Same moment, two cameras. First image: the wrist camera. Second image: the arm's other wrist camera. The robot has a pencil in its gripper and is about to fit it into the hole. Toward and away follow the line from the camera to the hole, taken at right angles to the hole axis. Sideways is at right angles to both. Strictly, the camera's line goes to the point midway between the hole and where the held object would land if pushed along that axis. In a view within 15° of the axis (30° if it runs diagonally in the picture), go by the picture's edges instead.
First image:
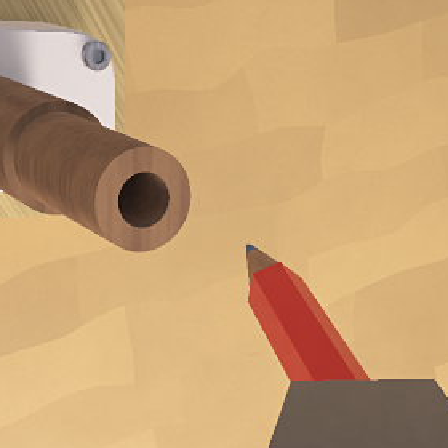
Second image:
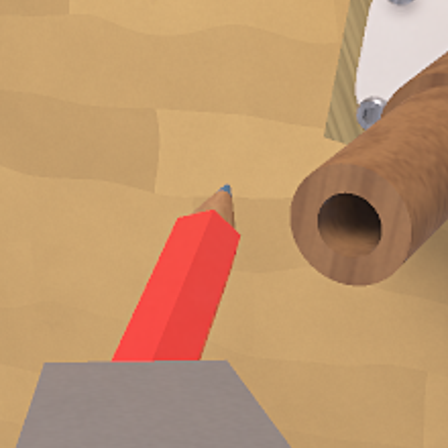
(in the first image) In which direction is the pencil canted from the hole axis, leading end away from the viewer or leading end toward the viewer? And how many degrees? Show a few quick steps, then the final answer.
Leading end at [248, 246]
30 mm back along its center line: [290, 315]
If it were straight, that would be at [352, 296]
The difference has a component of 40.5 px toward the viewer
At about 5.22 px/mm, that's 40.5 / 5.22 = 7.8 mm
Its tail end leans asin(7.8 / 30) = 15° that way, so its leading end points away from the viewer
Answer: Away, 15°
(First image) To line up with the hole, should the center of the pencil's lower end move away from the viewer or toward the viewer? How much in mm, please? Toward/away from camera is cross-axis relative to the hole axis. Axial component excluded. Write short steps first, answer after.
The first image: leading end at [248, 246], hole at [144, 200]
The second image: leading end at [227, 187], hole at [349, 225]
Let g be the gap along the axis, d the offset away from the first image's camera, and s the offset downward in the first image
s ≈ -0.6 mm
In the first image it looks 18.9 mm out along the axis: 0.49 g + 0.87 d = 18.9
In the second image it looks -14.6 mm across the axis (down is positive): -0.99 d - 0.11 s = -14.6
Solving: g = 12.3 mm, d = 14.8 mm
Answer: Toward, 14.8 mm
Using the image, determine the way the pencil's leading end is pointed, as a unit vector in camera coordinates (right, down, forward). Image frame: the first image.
[-0.25, -0.46, 0.85]
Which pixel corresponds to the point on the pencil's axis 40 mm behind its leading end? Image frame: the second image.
[176, 313]
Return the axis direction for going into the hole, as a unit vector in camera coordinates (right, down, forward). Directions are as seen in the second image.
[0.54, -0.44, 0.71]
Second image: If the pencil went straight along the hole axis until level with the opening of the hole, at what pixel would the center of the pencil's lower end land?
[268, 157]
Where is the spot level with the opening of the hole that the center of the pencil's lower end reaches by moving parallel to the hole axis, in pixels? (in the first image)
[212, 228]
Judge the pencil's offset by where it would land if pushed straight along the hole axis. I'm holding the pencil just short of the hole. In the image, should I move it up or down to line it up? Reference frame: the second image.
down
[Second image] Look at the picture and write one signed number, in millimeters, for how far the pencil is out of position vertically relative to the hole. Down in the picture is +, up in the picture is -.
-14.4 mm
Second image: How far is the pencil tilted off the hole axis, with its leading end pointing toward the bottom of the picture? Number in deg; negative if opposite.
-12
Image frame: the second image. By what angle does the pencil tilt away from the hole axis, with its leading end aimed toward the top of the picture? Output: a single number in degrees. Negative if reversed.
+12
